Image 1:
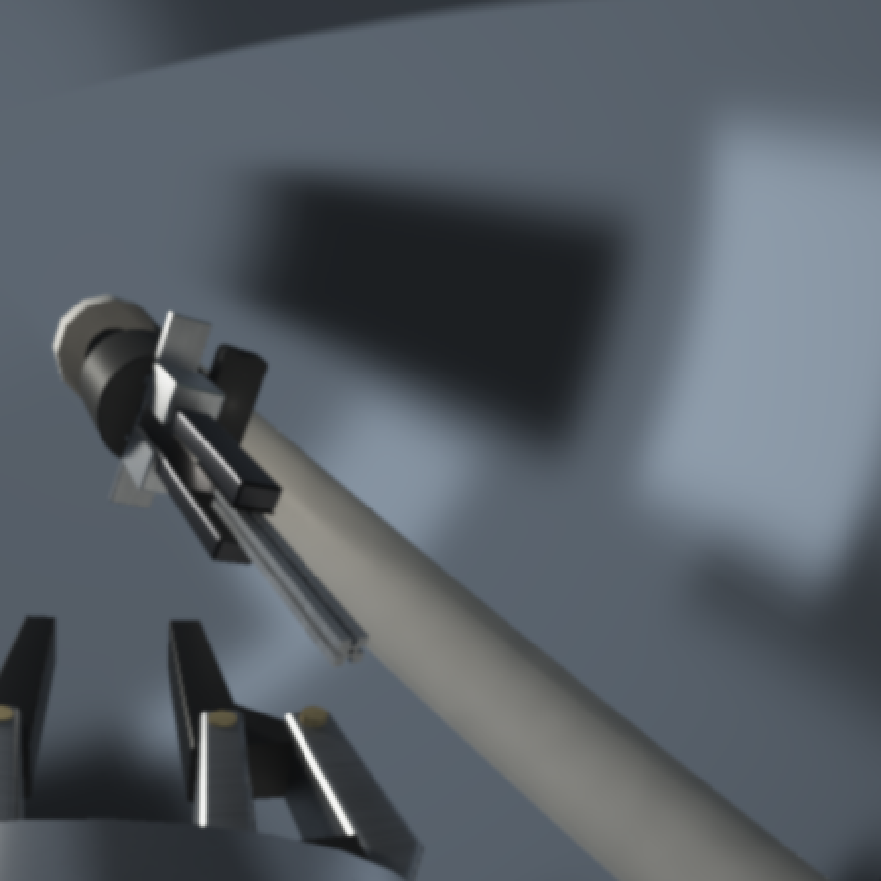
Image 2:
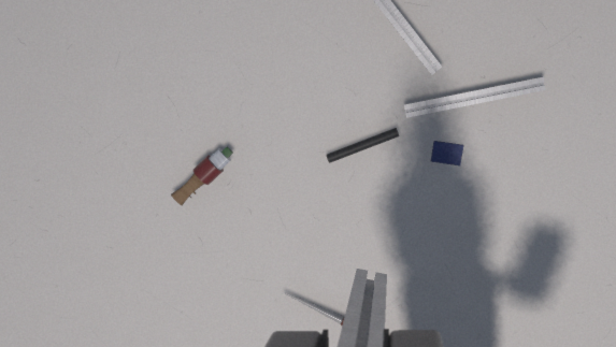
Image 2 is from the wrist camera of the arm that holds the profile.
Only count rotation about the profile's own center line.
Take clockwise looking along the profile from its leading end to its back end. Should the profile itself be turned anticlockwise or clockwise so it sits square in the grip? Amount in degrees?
Clockwise, 12 deg

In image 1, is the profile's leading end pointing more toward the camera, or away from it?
Toward

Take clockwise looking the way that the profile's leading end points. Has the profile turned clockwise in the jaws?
Yes

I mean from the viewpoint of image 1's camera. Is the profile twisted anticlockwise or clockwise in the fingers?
Anticlockwise

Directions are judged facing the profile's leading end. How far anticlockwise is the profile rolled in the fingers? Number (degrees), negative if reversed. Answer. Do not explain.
+12
